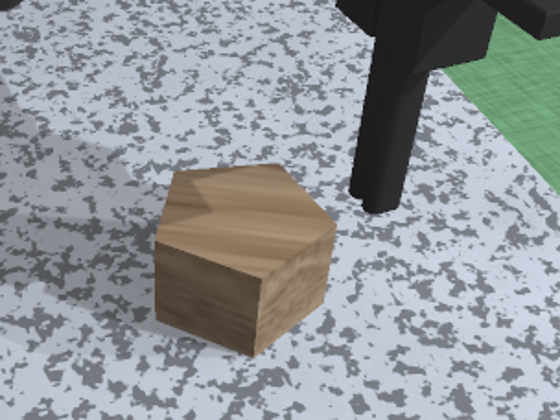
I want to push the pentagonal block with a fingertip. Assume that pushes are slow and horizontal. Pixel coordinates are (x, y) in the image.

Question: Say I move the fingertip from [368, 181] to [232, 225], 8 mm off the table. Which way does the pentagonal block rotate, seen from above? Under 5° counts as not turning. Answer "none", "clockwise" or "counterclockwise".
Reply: counterclockwise
